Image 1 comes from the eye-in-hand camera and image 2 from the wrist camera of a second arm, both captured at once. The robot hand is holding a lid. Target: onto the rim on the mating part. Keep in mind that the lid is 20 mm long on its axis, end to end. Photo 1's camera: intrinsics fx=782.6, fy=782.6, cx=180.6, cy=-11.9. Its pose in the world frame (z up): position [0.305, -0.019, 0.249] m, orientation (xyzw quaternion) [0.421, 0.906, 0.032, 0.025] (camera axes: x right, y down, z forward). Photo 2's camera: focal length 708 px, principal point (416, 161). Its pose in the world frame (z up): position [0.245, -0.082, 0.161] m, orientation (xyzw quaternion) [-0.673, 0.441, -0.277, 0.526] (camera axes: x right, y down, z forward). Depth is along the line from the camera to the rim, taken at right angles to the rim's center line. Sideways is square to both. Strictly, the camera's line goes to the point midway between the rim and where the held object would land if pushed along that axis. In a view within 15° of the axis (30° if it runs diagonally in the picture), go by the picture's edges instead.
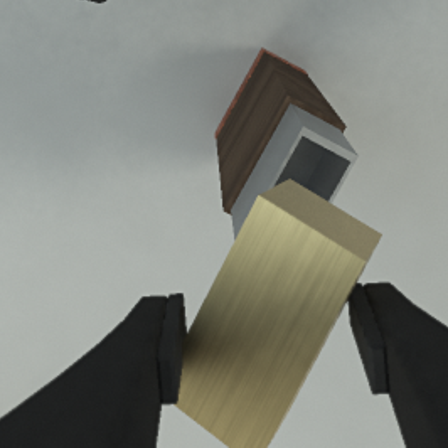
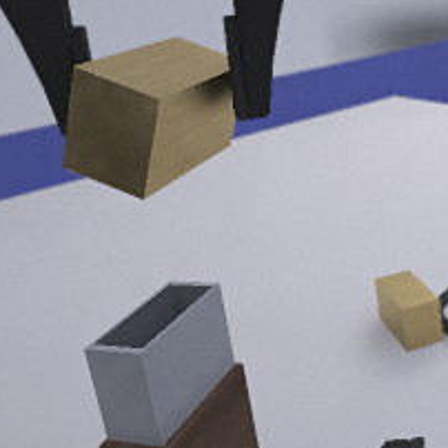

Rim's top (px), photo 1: (296, 201)
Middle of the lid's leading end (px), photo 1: (289, 293)
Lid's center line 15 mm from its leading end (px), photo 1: (266, 319)
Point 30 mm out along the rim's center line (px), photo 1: (320, 265)
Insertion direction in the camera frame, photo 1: [0.02, -0.08, 1.00]
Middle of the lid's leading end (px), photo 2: (154, 156)
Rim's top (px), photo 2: (156, 313)
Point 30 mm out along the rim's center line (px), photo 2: (126, 178)
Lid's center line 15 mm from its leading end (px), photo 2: (165, 88)
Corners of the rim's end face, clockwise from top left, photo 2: (83, 349), (170, 280), (219, 283), (140, 353)
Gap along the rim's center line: 33 mm
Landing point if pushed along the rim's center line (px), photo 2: (184, 301)
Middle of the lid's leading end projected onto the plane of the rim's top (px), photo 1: (270, 218)
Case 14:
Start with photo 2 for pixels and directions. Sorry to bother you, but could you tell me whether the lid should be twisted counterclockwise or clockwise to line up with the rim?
Clockwise
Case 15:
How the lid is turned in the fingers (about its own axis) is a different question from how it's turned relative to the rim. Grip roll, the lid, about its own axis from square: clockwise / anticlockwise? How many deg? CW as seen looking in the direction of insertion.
33.1° clockwise
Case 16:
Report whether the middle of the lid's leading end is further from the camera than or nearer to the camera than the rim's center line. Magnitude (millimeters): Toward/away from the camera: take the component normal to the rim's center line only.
2 mm further
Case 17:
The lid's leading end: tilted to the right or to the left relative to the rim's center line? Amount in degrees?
17.5° left
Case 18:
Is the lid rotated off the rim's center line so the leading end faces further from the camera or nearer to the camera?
Further
